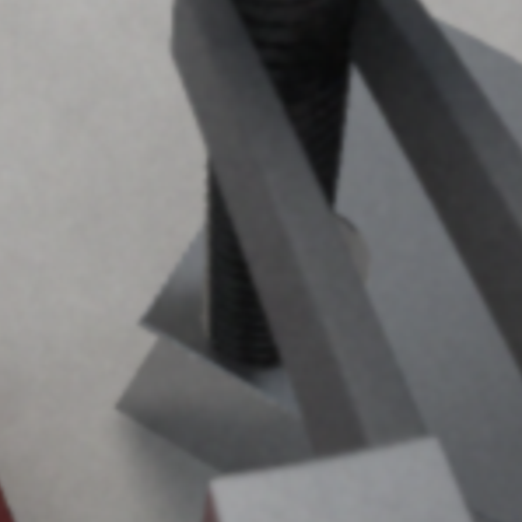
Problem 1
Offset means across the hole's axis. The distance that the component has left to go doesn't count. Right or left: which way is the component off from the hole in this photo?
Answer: It's off to the left.
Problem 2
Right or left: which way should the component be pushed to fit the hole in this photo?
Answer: It should be pushed to the right.
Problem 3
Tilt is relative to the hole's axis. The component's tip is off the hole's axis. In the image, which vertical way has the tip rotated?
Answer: Down
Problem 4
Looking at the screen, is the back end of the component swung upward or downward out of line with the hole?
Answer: upward
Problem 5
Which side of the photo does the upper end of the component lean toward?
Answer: The left.
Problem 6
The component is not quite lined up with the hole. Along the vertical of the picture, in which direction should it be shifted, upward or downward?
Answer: Upward
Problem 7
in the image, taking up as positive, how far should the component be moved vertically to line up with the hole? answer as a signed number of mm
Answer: +8.3 mm
